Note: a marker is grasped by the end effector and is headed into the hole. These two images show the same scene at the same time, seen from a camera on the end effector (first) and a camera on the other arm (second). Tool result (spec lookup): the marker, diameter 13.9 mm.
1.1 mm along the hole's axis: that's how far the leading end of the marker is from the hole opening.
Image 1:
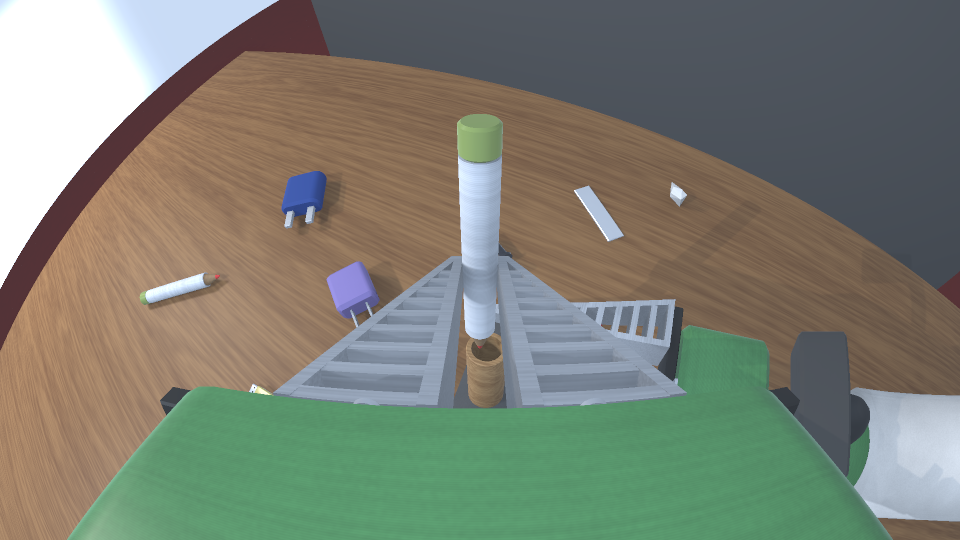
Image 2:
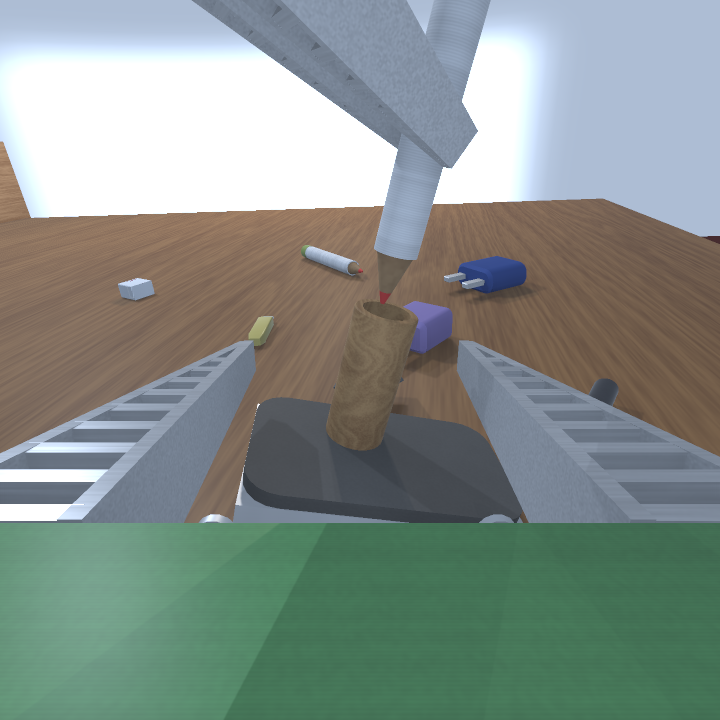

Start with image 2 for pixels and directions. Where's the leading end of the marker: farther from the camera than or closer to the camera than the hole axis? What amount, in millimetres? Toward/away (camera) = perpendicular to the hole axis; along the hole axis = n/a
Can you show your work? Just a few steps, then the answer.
Image 2: leading end at (382, 303), hole at (386, 310)
Image 1: leading end at (479, 347), hole at (487, 348)
Let g be the gap along the axis, d the offset away from image 2's camera, and s the offset to the right in image 2
s ≈ -2.0 mm
In image 2 it looks 1.9 mm out along the axis: 0.95 g + 0.3 d = 1.9
In image 1 it looks -3.5 mm across the axis (right is positive): -0.89 d + 0.46 s = -3.5
Solving: g = 1.1 mm, d = 2.9 mm
=> Farther, 2.9 mm

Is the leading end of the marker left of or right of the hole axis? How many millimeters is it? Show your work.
Leading end at (382, 303), hole at (386, 310)
Gap along the axis ≈ 1.1 mm
Pushed straight in, it lands at (381, 306)
Its miss has a component of 6.3 px left
Scale that way ≈ 3.09 px/mm
Offset = 6.3 / 3.09 = 2.0 mm
=> Left, 2.0 mm
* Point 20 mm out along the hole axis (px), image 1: (487, 323)
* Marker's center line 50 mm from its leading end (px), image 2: (426, 136)
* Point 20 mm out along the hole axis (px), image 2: (403, 249)
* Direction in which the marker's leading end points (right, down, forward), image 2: [-0.22, 0.88, 0.41]
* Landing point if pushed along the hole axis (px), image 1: (479, 348)

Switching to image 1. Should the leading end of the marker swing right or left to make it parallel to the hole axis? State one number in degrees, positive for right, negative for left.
0
